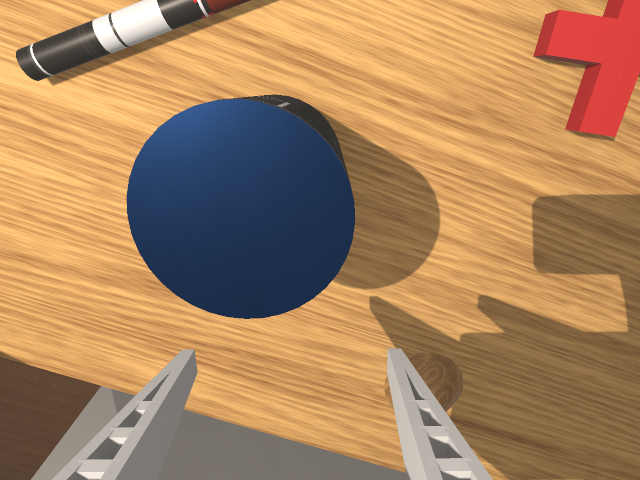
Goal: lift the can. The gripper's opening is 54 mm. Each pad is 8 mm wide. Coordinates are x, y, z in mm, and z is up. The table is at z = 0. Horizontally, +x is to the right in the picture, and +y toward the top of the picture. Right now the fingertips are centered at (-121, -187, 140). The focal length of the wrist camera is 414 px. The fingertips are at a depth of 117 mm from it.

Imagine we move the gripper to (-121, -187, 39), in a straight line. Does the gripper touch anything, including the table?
Yes.

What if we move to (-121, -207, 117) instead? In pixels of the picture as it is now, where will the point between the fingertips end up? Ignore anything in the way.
(297, 368)

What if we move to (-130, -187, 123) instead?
(267, 327)
